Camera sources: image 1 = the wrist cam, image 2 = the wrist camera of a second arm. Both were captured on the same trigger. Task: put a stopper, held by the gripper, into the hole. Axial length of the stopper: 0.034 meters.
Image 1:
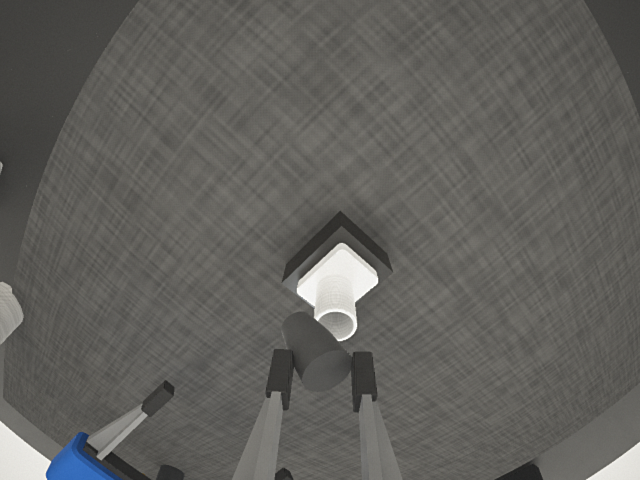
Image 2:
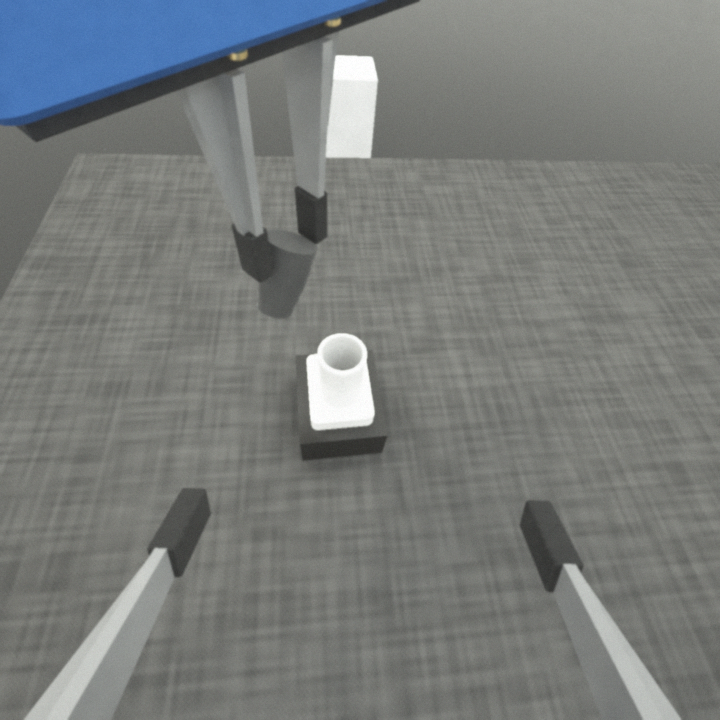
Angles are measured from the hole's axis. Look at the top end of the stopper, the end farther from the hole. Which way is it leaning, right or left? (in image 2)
Right
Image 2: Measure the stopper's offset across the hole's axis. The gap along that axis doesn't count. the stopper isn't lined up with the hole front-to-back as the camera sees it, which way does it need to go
forward, toward the camera
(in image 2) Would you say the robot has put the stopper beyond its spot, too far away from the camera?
Yes
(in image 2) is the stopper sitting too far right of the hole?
no
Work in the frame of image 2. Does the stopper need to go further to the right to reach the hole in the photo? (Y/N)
Y
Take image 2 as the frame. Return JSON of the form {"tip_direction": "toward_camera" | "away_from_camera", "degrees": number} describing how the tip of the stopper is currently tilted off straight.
{"tip_direction": "toward_camera", "degrees": 20}
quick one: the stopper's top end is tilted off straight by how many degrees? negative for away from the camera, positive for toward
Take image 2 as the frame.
-20°
